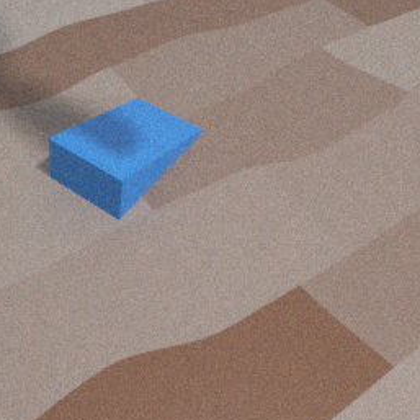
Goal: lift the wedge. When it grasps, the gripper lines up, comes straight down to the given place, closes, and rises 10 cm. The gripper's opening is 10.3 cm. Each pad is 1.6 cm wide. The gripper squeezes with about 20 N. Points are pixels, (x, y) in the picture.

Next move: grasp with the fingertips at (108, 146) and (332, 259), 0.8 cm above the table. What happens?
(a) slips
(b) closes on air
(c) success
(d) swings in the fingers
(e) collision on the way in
e
